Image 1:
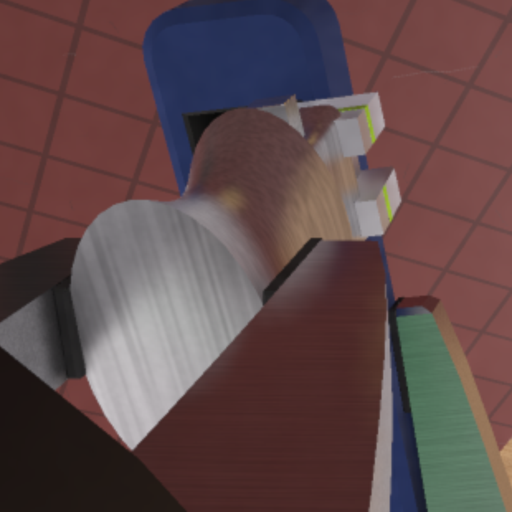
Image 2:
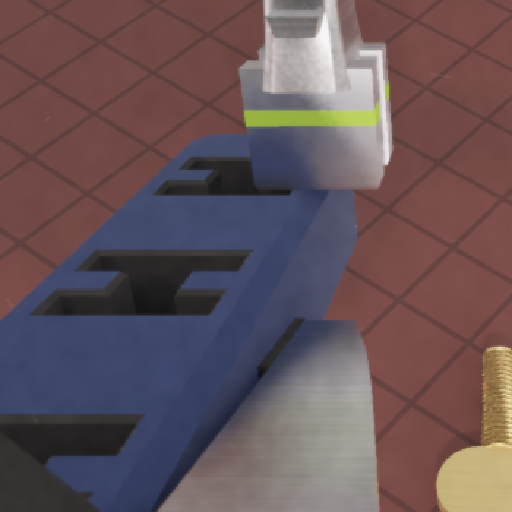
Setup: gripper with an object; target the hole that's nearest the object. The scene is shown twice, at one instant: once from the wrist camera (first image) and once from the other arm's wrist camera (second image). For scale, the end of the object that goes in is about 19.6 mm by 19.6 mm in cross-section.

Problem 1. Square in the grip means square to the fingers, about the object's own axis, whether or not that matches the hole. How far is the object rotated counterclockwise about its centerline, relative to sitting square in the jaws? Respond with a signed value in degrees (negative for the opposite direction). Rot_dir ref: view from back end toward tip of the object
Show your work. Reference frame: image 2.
Across its tip, its midline runs from (270, 172) to (384, 171)
Square in the fingers, that would run from (272, 169) to (382, 173)
So it's rolled about 8° counterclockwise
So: 8

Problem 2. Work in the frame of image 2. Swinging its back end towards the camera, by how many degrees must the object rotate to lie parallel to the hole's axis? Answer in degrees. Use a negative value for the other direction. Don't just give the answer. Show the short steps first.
If it were straight, the object would be seen about 74° from end-on
It's seen about 73° from end-on
Its back end leans 74 - 73 = 1° closer to the camera, so its tip points farther from the camera
So: -1

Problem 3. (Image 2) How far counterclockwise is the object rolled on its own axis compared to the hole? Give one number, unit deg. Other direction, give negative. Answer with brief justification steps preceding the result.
Across its tip, its midline runs from (270, 172) to (384, 171)
Matched to the hole, that would run from (271, 171) to (384, 171)
So it's rolled about 1° counterclockwise
So: 1
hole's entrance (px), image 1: (256, 166)
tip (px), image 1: (335, 153)
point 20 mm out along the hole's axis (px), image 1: (221, 201)
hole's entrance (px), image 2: (238, 174)
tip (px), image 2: (327, 171)
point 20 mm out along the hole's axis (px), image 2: (220, 48)
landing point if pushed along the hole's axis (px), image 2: (327, 173)
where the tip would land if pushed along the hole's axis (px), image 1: (336, 152)
